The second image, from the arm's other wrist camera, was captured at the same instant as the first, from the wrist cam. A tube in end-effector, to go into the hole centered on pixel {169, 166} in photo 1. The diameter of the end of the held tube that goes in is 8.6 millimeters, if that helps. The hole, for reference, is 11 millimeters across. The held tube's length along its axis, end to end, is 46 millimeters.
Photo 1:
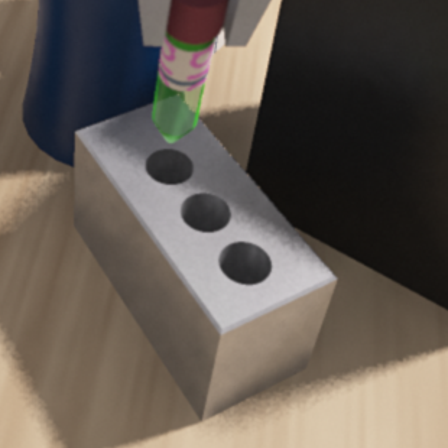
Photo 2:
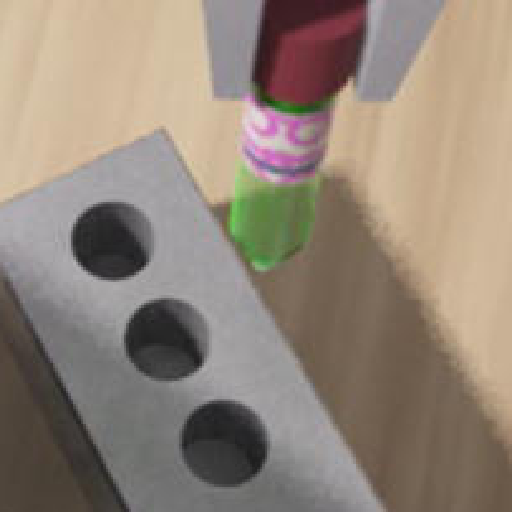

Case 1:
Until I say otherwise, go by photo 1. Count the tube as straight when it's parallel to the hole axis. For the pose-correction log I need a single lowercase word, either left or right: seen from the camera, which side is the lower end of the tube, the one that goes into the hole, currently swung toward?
left
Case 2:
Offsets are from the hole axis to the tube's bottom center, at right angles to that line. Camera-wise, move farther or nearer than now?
Farther
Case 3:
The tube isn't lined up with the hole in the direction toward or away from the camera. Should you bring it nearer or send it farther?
Farther
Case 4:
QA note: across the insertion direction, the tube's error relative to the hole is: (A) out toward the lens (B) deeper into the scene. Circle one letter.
A
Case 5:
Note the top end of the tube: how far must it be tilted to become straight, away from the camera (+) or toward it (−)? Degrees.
11°
